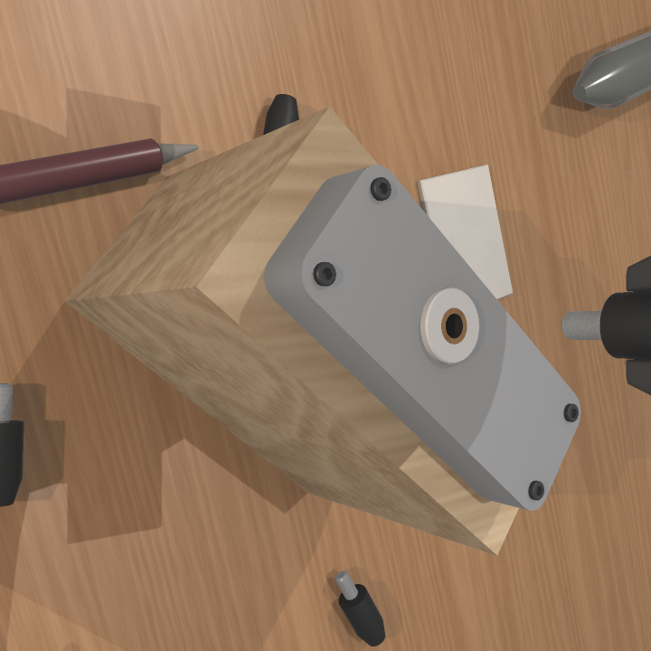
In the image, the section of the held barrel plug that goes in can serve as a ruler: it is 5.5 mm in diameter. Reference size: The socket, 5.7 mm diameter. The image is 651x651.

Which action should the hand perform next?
It's lined up and straight, so push it straight in.
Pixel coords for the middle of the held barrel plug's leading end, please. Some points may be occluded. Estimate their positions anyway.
(566, 325)
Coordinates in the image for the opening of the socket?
(454, 326)
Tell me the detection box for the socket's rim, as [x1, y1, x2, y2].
[445, 313, 462, 338]
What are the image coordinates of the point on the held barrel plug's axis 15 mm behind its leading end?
(639, 325)
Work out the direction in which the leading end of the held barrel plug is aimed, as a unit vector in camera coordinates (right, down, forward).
[-0.59, 0.00, 0.81]
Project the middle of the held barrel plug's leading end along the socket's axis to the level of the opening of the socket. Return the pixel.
(454, 326)
